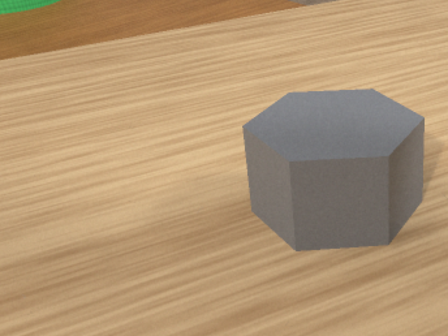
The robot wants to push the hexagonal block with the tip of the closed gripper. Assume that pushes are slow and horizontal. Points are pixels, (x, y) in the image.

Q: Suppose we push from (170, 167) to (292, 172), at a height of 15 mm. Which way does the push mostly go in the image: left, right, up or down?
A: right

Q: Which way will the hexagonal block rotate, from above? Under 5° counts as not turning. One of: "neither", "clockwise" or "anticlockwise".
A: neither
